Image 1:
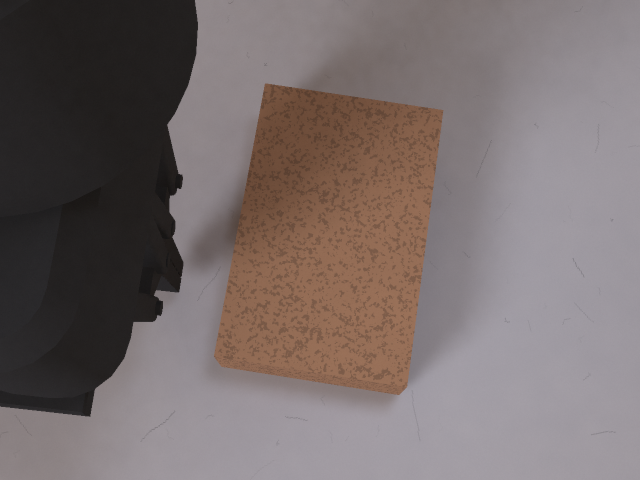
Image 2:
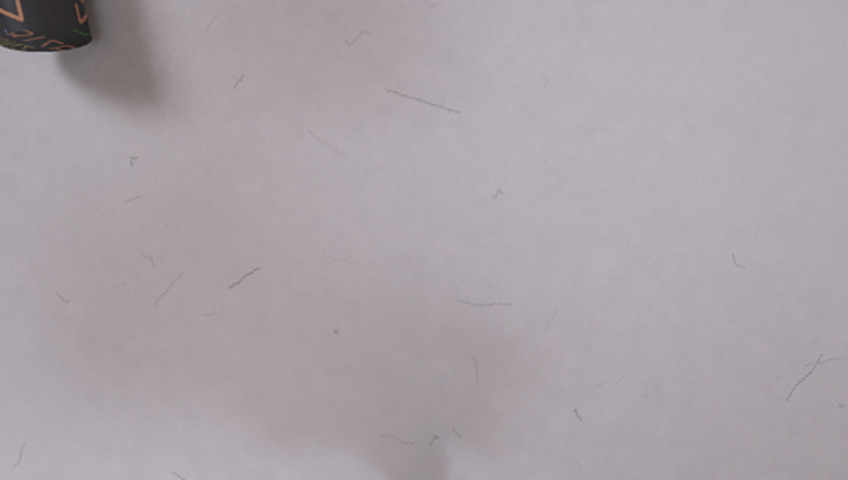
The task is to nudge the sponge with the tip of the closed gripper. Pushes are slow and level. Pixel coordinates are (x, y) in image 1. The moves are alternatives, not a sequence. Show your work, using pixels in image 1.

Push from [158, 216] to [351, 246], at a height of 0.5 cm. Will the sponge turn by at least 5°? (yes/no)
Center of mass: [331, 239]
Looking along the push, its line passes 0.1 cm left of the center of mass.
That leaves almost no lever to turn it.
Answer: no

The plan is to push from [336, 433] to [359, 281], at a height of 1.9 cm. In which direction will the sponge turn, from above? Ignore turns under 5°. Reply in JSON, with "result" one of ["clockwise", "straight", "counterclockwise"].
Center of mass: [331, 239]
Looking along the push, its line passes 1.2 cm right of the center of mass.
Pushing on the right turns it counterclockwise.
Answer: {"result": "counterclockwise"}

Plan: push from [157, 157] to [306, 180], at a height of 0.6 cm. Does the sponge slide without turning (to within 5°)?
Center of mass: [331, 239]
Looking along the push, its line passes 2.3 cm left of the center of mass.
Pushing on the left turns it clockwise.
Answer: No.

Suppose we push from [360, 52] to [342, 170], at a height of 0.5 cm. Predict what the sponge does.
Center of mass: [331, 239]
The line of the push goes through the center of mass.
That leaves almost no lever to turn it.
Answer: It slides along with almost no turn.

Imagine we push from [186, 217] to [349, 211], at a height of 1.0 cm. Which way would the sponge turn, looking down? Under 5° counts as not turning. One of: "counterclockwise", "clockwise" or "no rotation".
Center of mass: [331, 239]
Looking along the push, its line passes 1.1 cm left of the center of mass.
Pushing on the left turns it clockwise.
Answer: clockwise

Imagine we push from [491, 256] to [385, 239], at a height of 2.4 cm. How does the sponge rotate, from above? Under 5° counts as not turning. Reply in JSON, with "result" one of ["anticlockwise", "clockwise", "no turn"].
Center of mass: [331, 239]
The line of the push goes through the center of mass.
That leaves almost no lever to turn it.
Answer: {"result": "no turn"}
